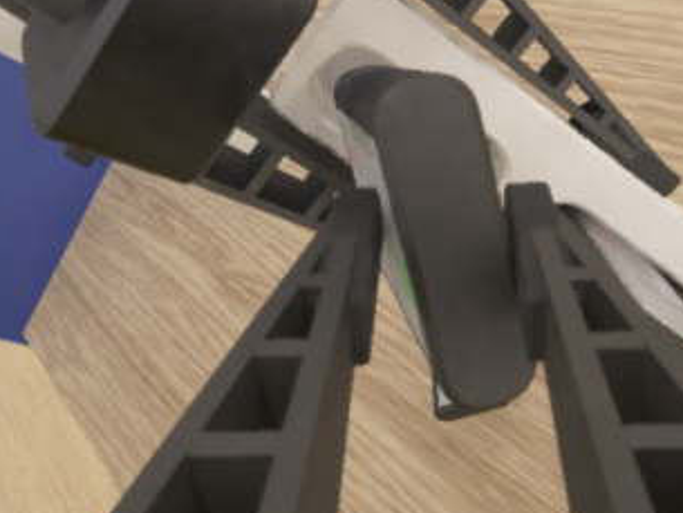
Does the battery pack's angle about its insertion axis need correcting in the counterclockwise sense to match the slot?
Yes.

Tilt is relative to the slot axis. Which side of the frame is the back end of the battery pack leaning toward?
Right

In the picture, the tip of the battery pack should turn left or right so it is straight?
right

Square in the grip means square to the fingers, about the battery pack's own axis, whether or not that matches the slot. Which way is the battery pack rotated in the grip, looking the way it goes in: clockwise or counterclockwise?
counterclockwise

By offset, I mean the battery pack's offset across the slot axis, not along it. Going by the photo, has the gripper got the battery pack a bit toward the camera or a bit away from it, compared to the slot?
A bit away from the camera, 3.6 mm.

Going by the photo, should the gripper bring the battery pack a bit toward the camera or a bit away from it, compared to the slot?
A bit toward the camera, 3.6 mm.

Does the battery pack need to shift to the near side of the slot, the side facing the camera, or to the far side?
near

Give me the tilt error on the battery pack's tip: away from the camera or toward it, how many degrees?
Away from the camera, 9°

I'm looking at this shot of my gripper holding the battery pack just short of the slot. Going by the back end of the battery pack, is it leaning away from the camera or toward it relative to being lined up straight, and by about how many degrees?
Toward the camera, 9°

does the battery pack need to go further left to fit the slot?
no

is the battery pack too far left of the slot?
yes

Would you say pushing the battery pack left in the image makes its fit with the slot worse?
Yes
